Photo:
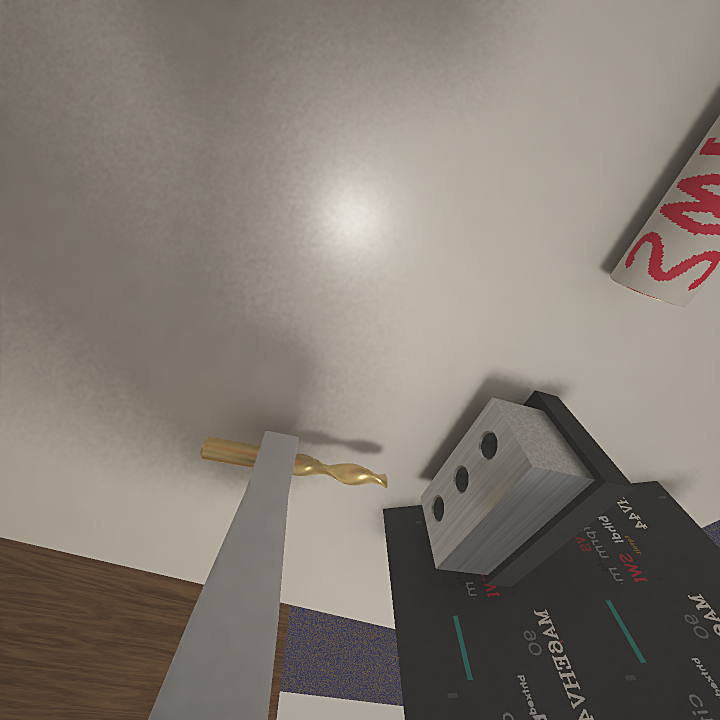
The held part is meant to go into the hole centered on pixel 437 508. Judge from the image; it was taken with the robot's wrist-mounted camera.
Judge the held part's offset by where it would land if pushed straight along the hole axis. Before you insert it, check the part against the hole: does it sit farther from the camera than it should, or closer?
Farther

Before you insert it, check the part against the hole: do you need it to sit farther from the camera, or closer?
Closer

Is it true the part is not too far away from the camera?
No

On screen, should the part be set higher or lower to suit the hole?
lower

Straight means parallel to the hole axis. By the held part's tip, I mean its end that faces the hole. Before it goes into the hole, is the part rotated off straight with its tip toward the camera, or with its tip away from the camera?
It's rotated with its tip toward the camera.

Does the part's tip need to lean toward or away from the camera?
It needs to lean away from the camera.
